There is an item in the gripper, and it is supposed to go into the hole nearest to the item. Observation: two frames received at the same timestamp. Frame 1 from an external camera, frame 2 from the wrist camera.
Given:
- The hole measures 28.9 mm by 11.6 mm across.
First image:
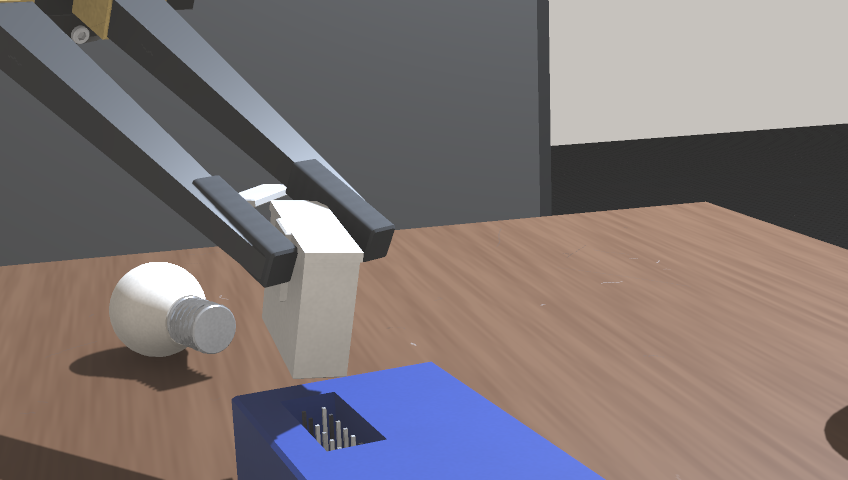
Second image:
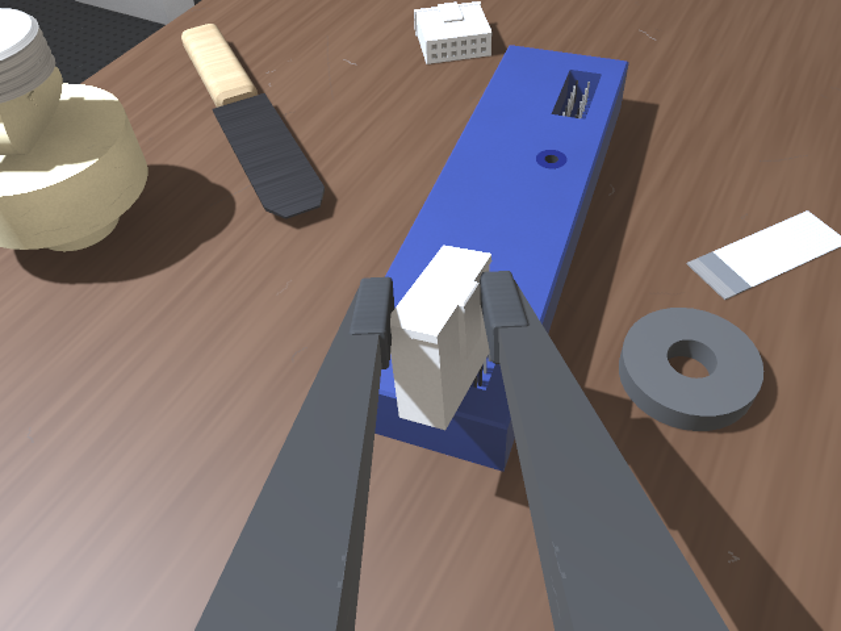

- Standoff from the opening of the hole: 8.5 mm
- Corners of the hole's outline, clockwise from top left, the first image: x=279, y=401, x=334, y=391, x=387, y=439, x=326, y=451
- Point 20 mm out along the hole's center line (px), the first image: x=325, y=319
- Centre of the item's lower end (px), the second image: x=447, y=382

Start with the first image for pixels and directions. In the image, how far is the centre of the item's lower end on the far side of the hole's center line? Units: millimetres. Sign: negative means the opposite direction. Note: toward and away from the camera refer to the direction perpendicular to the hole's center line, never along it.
20.2

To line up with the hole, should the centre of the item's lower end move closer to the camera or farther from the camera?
Closer

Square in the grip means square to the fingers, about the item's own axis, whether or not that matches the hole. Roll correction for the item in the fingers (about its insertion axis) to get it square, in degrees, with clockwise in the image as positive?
-25°
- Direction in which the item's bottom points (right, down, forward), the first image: [-0.13, 0.93, 0.34]
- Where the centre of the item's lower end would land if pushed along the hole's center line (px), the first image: x=304, y=386
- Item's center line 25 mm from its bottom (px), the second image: x=441, y=293

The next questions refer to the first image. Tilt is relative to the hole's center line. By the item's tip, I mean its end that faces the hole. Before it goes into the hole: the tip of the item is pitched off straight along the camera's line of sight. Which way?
Away from the lens

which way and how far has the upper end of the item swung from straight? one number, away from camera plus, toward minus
-8°
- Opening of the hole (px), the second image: x=480, y=339
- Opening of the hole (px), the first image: x=330, y=419

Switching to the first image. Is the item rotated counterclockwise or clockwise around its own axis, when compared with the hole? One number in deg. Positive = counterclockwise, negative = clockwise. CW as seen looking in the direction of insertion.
-4

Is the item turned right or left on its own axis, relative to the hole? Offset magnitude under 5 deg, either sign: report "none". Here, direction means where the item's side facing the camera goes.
none
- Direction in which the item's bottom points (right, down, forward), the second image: [0.08, 0.79, 0.61]
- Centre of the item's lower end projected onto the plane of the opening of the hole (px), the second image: x=448, y=403
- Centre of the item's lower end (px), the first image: x=302, y=346
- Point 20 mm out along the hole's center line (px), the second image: x=481, y=285

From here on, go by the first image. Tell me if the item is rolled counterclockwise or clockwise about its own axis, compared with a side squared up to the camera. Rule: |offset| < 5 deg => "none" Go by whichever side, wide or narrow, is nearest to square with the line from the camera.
Counterclockwise

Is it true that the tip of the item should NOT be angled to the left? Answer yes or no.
yes

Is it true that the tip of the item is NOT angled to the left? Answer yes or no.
no

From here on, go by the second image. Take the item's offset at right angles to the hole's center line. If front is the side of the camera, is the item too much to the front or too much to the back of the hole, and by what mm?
Too much to the front, 19.2 mm.

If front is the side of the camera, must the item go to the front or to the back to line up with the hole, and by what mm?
To the back, 19.2 mm.
